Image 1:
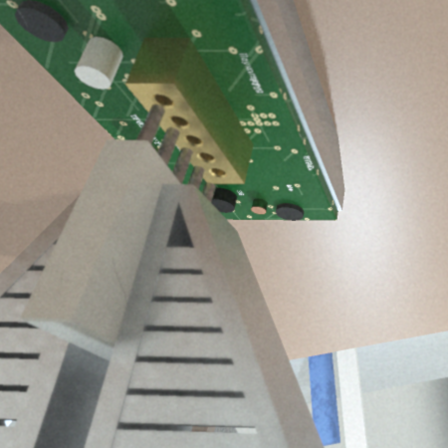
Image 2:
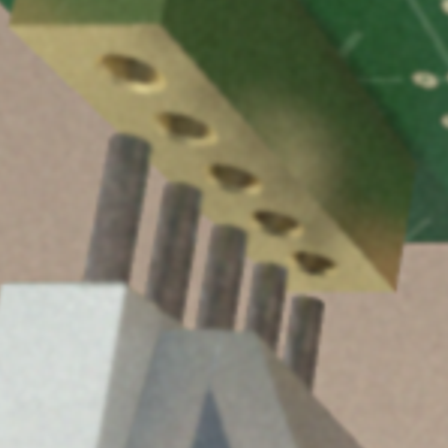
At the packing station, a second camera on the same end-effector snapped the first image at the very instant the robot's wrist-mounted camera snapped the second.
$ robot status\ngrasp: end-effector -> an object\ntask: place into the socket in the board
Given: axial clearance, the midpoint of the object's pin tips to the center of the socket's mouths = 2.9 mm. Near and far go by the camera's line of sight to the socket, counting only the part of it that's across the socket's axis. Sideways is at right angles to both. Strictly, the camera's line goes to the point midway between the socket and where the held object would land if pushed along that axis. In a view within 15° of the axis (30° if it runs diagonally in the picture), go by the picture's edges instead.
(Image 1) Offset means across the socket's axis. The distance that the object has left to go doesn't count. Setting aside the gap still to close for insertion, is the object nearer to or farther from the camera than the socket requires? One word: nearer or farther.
nearer
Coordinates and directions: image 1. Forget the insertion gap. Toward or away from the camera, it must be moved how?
Away from the camera
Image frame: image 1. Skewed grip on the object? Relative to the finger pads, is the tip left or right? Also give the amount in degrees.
right, 1 deg
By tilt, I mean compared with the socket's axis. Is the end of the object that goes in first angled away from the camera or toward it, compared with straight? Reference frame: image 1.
away
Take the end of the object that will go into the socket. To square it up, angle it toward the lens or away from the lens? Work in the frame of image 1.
Toward the lens
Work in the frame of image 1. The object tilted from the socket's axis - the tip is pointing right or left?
right
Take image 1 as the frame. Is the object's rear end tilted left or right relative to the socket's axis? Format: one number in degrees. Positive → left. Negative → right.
2
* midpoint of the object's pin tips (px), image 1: (187, 151)
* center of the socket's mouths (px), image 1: (193, 141)
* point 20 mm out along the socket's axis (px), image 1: (163, 238)
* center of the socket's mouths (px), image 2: (232, 179)
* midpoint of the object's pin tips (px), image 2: (230, 231)
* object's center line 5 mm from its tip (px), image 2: (217, 310)
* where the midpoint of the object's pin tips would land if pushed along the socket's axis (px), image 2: (239, 187)
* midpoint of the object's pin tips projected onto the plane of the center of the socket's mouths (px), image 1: (191, 137)
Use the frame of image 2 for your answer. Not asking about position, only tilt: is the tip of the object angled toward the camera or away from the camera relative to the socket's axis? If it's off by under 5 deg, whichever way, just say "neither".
neither
